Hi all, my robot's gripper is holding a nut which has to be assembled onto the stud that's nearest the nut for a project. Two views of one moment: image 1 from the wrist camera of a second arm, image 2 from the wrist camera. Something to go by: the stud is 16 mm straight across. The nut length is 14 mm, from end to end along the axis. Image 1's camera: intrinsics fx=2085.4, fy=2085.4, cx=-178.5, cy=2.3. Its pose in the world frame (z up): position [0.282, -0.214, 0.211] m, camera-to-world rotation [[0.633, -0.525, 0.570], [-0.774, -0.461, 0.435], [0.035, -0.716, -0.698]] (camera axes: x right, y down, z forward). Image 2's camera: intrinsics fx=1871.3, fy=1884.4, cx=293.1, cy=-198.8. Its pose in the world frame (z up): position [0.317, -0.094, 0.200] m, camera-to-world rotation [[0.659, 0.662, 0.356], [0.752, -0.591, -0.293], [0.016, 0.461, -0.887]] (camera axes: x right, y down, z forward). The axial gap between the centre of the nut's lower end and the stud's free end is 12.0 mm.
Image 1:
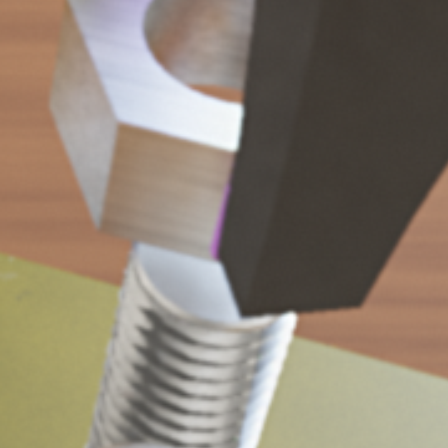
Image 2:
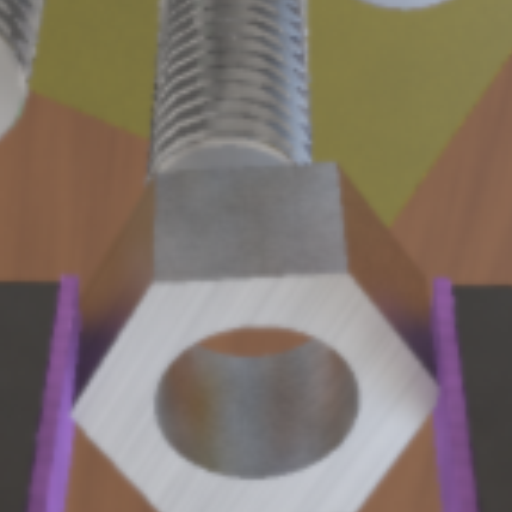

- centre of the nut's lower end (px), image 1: (215, 151)
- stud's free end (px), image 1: (219, 256)
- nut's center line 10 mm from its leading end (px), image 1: (234, 68)
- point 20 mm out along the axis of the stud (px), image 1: (259, 104)
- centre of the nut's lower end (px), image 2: (252, 284)
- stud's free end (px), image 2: (229, 208)
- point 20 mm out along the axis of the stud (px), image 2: (225, 369)
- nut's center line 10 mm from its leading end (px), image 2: (256, 370)
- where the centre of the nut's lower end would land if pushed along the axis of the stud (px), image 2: (253, 193)
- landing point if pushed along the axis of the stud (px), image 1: (193, 239)
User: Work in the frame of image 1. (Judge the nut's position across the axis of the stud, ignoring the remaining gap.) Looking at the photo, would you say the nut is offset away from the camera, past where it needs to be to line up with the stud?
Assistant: Yes
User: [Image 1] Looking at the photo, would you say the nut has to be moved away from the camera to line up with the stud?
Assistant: No
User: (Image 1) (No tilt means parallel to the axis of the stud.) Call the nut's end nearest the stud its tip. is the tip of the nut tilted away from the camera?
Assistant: no
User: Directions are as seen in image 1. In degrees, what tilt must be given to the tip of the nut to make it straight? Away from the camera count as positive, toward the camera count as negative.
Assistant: +2°
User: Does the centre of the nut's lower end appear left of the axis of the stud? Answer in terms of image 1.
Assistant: yes
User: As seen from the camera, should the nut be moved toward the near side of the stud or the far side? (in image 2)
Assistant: far
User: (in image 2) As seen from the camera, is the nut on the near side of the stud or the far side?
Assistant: near
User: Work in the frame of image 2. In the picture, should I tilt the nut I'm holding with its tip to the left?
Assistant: No
